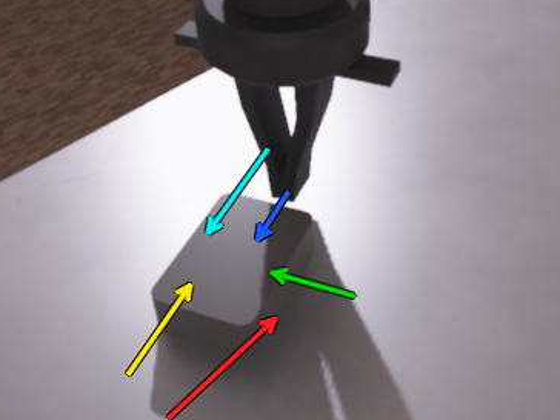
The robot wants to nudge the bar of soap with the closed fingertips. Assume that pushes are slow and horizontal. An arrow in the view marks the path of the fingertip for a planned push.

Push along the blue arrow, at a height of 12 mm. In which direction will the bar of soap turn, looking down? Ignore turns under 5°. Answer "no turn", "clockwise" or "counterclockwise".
no turn
